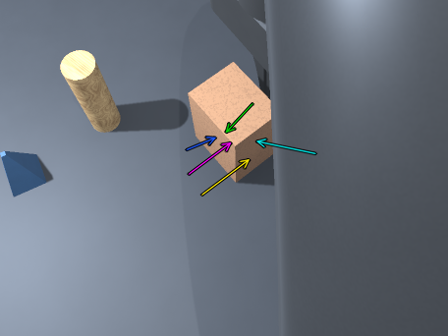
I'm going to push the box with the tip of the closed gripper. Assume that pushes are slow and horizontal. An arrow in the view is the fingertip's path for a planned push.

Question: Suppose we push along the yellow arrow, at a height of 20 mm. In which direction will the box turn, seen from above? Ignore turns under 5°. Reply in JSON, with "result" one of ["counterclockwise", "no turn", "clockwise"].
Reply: {"result": "counterclockwise"}
